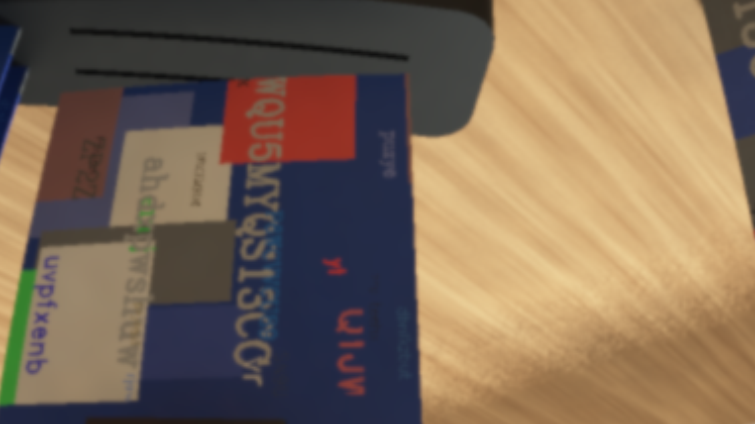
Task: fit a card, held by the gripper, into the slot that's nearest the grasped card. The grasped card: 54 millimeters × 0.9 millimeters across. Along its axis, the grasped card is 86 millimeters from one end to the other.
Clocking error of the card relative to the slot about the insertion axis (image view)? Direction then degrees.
CCW 9 deg
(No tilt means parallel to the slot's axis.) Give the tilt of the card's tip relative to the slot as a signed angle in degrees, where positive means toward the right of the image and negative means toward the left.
-2°
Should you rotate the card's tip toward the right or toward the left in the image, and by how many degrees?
Toward the right, 2°
